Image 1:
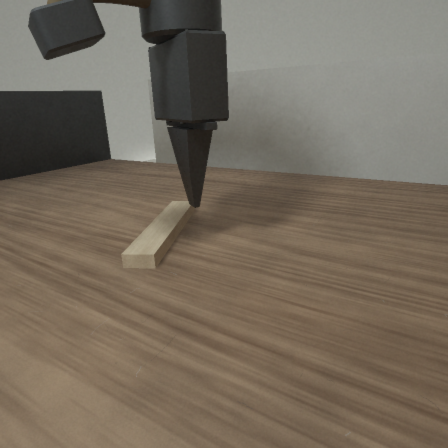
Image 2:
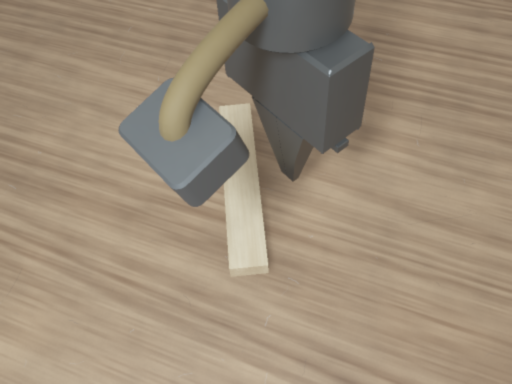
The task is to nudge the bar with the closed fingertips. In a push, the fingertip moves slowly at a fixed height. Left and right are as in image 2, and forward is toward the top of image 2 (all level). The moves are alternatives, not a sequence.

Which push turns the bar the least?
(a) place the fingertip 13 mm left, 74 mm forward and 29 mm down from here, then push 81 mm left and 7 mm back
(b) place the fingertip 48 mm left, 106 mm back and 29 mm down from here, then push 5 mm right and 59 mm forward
(b)

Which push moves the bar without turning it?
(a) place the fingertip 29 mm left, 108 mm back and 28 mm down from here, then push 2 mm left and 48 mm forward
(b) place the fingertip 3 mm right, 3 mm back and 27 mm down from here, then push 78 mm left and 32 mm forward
(a)

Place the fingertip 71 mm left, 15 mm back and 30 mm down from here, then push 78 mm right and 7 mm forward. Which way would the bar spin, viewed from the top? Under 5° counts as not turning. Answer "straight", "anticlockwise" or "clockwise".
anticlockwise

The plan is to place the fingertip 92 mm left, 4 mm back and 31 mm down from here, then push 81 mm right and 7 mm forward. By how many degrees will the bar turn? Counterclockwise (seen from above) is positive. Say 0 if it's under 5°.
31

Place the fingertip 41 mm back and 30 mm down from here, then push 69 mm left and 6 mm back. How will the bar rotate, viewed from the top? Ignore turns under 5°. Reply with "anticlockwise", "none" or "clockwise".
clockwise

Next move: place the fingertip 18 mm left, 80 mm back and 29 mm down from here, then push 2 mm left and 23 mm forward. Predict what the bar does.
It slides along with almost no turn.
